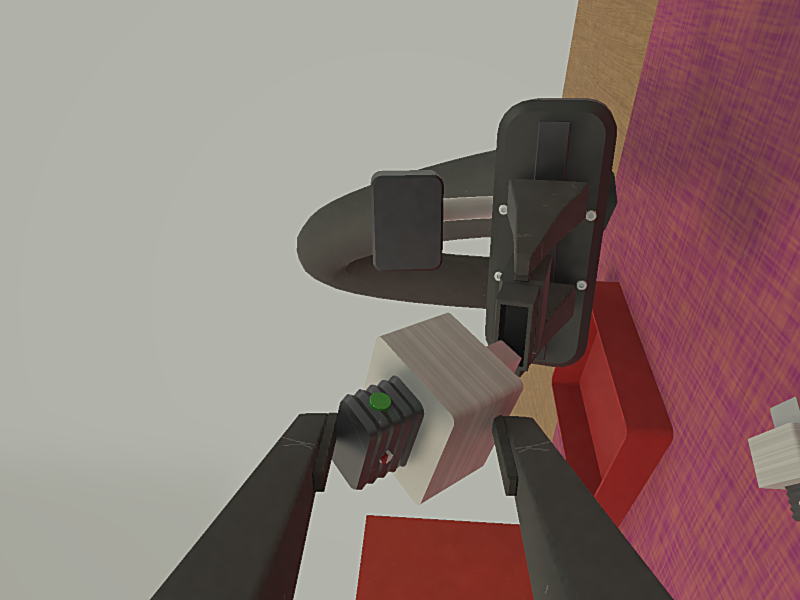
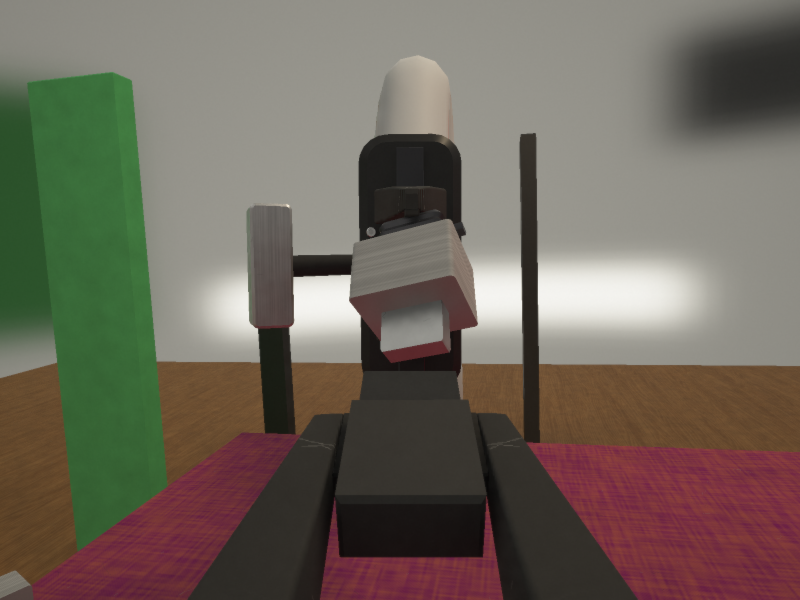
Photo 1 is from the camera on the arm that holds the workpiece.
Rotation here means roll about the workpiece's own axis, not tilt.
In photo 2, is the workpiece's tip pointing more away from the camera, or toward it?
toward

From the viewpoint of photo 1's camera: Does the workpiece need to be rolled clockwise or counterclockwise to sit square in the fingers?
counterclockwise
